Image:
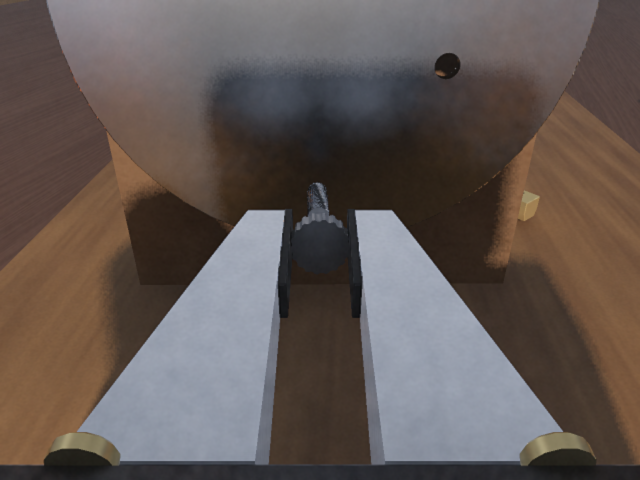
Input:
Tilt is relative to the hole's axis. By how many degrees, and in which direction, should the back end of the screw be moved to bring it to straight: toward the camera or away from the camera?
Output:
6°, away from the camera
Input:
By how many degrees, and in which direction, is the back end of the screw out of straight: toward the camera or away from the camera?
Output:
6°, toward the camera
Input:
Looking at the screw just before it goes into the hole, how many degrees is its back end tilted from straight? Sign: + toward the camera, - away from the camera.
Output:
+6°
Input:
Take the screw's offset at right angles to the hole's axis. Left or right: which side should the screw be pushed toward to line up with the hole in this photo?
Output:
right
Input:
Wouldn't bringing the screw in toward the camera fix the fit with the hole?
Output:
Yes
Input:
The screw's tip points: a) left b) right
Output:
a
